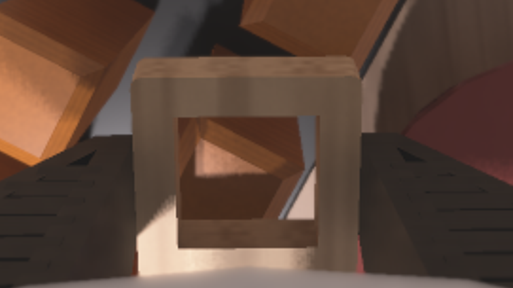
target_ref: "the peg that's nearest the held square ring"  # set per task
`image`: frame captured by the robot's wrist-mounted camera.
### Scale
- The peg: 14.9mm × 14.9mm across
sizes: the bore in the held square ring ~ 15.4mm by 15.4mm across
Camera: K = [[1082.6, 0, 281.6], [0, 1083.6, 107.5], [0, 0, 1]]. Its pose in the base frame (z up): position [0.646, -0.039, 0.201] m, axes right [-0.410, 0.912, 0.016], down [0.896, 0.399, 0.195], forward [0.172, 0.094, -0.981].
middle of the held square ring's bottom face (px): [247, 157]
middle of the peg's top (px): [220, 198]
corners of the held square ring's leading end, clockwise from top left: [136, 56], [355, 55], [350, 251], [144, 254]
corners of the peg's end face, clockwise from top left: [200, 138], [283, 180], [240, 258], [158, 217]
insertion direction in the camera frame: [-0.02, -0.20, 0.98]
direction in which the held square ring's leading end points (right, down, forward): [-0.03, -0.34, 0.94]
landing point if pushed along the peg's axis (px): [247, 148]
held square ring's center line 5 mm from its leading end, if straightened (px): [246, 168]
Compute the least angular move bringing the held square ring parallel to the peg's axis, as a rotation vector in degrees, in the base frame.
[4, -7, 0]
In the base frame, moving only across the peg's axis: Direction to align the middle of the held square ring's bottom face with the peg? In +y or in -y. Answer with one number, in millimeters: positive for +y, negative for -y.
0
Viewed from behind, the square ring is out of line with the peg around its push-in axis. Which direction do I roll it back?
Clockwise
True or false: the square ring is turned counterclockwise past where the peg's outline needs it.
True
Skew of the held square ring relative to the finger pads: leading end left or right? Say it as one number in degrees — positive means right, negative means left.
0
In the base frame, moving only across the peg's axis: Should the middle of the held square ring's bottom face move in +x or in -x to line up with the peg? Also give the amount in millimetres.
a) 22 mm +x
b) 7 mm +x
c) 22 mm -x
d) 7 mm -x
b
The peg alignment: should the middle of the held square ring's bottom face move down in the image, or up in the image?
down
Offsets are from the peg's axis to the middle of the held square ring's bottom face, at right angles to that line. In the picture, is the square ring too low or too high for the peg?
It's too high in the picture.
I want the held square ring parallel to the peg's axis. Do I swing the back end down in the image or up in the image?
up
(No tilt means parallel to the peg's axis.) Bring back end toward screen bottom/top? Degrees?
Toward screen top, 9°
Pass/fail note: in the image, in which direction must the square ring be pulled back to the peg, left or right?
Left
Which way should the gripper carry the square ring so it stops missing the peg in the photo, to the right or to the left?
It should carry it to the left.
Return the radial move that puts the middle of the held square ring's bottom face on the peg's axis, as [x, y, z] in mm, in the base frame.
[7.0, -0.4, 0.0]
